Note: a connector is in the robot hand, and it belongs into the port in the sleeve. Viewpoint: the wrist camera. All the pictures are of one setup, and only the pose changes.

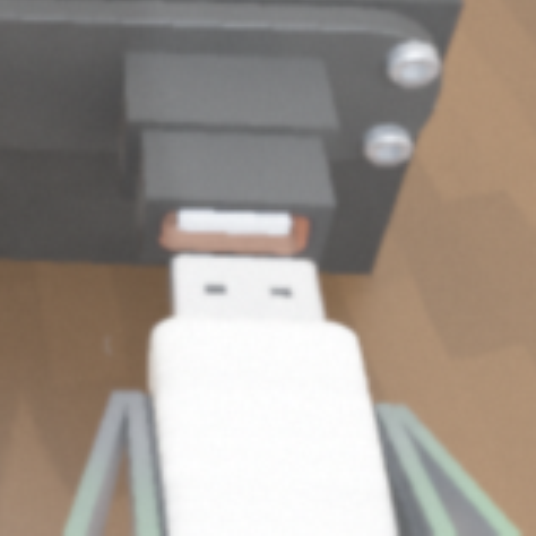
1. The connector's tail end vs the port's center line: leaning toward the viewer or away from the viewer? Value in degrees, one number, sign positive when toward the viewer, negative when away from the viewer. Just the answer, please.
0

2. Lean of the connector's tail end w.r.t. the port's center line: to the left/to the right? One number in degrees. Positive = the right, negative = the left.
0

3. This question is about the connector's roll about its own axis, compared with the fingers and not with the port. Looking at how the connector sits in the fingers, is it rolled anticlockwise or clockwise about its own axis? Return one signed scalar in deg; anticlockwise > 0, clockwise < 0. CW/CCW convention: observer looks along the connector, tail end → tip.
0

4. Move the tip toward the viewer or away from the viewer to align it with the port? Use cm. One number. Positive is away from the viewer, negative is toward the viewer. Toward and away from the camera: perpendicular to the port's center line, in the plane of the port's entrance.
0.0
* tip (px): (239, 274)

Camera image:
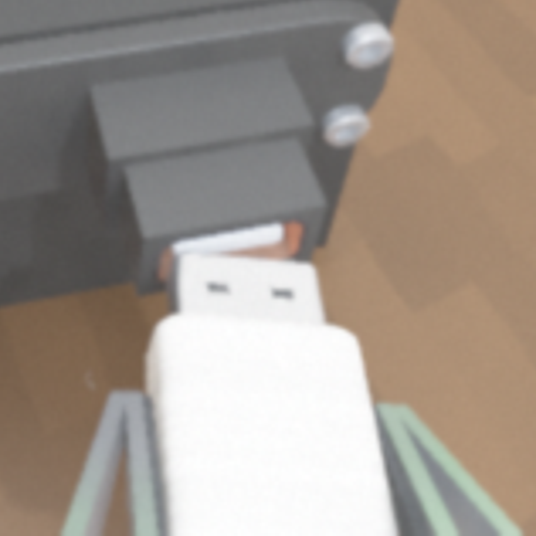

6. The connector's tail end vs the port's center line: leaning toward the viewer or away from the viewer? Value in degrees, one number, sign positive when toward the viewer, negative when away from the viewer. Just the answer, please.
4

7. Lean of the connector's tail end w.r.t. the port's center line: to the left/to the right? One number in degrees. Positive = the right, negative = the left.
-12

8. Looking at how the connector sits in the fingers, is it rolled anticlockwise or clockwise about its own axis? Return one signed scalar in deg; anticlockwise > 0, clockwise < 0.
-5

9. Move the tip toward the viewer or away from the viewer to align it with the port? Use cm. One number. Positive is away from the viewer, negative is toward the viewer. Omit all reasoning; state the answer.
0.0
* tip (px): (239, 274)

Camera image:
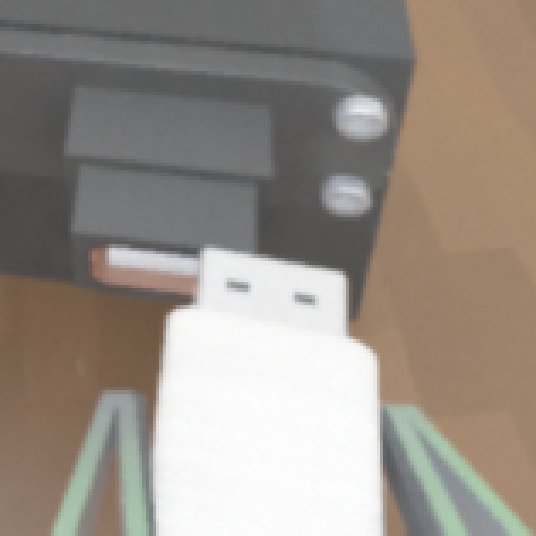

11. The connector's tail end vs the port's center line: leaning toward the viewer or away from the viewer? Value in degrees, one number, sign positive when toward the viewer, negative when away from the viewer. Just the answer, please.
-1

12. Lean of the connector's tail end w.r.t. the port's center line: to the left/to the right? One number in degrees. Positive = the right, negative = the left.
-4

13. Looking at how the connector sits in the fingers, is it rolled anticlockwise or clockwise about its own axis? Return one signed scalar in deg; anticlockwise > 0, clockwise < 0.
4

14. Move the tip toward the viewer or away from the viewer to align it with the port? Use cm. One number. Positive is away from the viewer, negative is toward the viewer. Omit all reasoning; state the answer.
0.6
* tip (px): (270, 275)

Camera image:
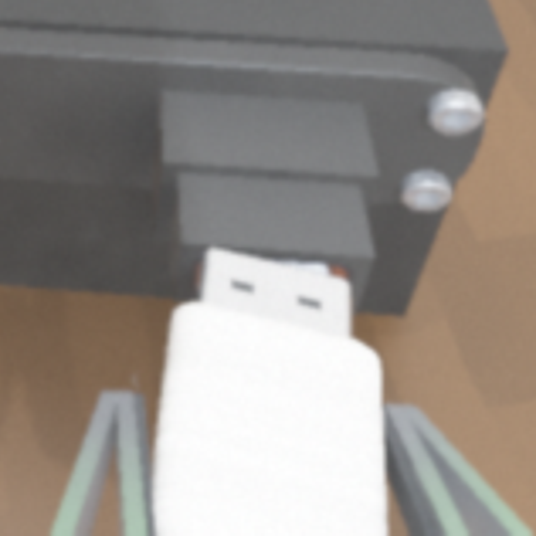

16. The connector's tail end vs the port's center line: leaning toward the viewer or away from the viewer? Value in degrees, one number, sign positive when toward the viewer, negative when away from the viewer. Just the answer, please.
4

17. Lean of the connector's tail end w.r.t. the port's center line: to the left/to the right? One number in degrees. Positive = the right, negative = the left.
-9

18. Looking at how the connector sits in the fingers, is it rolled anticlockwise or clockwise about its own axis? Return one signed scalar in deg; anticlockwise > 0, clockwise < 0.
0

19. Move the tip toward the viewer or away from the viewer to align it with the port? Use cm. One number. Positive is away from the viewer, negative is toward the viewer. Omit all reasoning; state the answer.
0.3
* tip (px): (273, 281)

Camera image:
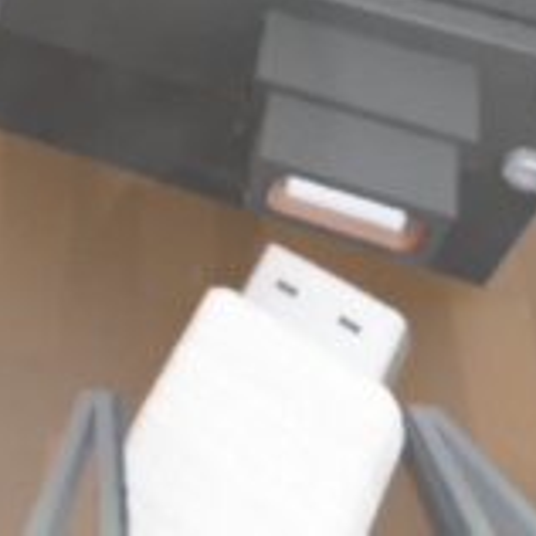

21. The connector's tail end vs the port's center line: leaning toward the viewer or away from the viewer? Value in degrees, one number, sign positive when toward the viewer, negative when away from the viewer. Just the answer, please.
-4

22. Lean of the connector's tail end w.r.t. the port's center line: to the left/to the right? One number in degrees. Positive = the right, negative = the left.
-20

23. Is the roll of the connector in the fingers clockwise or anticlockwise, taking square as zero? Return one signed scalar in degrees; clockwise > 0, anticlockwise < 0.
-19

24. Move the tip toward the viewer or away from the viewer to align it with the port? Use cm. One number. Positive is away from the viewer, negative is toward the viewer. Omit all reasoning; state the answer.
0.0
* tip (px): (336, 292)

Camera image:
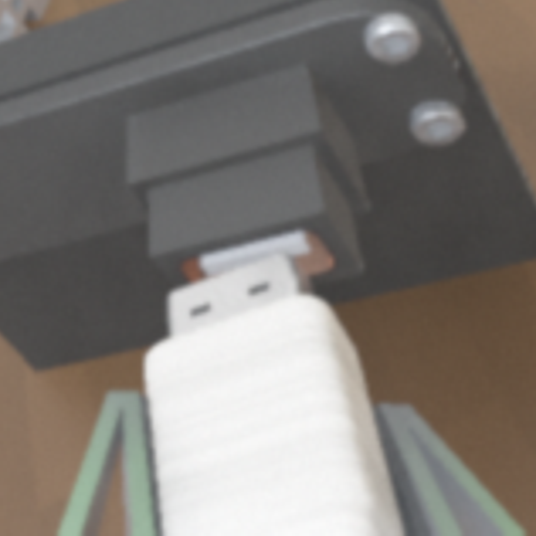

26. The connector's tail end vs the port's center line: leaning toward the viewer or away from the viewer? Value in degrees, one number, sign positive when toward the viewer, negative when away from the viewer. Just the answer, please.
11

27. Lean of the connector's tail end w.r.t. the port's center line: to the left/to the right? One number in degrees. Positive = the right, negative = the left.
2

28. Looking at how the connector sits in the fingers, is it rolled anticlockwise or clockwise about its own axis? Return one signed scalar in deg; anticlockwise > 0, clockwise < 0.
30

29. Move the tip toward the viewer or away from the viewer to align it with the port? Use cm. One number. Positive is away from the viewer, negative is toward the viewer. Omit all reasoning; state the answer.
0.0
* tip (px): (239, 293)

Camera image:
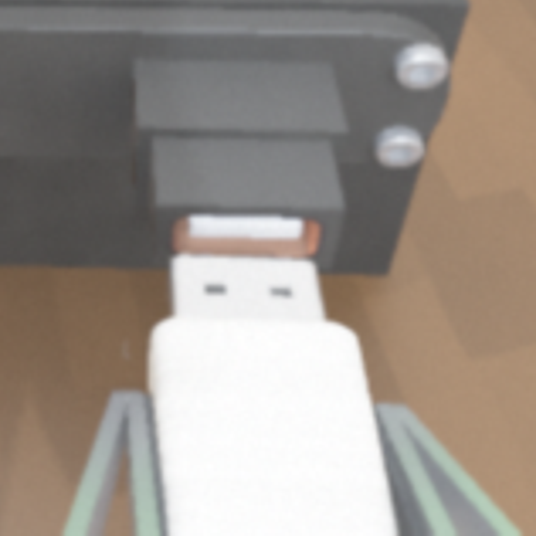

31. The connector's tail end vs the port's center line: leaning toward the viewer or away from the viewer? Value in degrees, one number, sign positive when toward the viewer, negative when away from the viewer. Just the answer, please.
0

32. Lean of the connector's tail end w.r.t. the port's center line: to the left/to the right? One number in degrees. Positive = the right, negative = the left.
0

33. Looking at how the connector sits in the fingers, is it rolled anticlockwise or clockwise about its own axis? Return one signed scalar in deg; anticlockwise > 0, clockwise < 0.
0

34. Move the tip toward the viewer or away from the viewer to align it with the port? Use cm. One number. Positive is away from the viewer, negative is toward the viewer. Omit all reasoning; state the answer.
0.2
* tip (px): (239, 274)

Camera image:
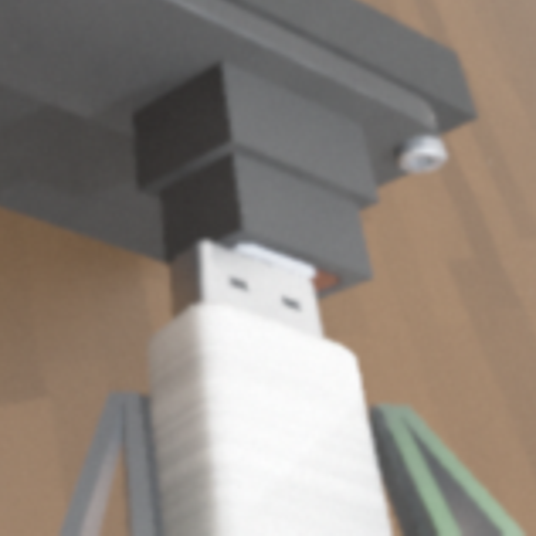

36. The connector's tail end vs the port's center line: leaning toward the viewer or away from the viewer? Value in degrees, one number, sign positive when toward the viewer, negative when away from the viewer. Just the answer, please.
8

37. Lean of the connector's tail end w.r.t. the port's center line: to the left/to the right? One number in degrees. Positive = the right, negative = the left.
0

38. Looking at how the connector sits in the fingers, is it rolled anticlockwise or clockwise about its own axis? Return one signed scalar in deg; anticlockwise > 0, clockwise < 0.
-30

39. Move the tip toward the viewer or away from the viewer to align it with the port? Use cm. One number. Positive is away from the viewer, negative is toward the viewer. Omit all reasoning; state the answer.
0.4
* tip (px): (240, 274)
